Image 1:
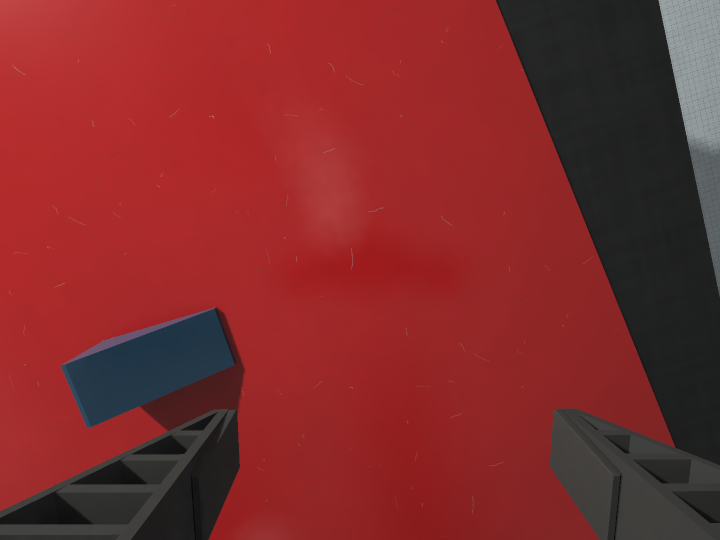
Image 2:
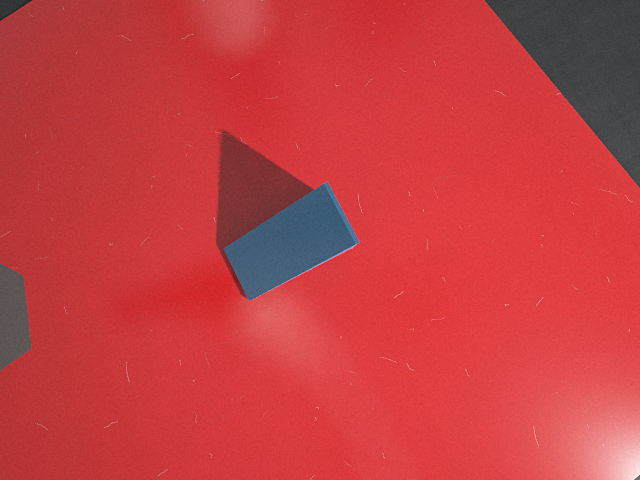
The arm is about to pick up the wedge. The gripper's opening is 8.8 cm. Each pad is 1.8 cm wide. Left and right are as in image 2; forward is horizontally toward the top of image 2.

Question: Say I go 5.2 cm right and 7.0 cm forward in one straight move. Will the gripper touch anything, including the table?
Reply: No
